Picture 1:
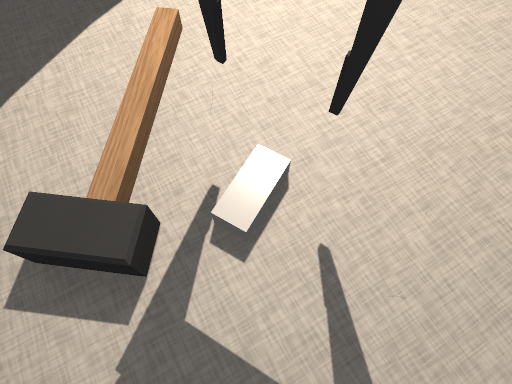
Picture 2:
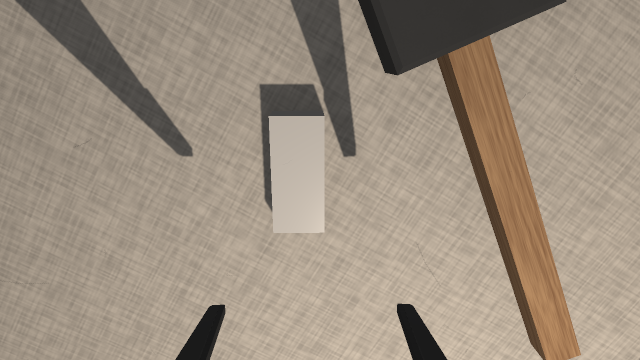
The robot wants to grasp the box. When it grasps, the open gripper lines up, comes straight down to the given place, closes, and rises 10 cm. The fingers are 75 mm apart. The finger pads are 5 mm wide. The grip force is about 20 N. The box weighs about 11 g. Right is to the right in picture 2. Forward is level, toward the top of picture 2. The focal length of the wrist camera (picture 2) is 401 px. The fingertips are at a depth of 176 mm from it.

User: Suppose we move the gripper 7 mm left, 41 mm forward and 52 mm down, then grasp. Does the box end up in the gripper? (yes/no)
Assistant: no

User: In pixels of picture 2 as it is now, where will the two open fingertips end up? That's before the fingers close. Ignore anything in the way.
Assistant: (226, 183) and (367, 183)

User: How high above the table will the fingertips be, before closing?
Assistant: 30 mm

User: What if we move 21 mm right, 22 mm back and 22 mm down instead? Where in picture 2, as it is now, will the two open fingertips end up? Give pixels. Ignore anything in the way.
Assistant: (278, 320) and (425, 319)
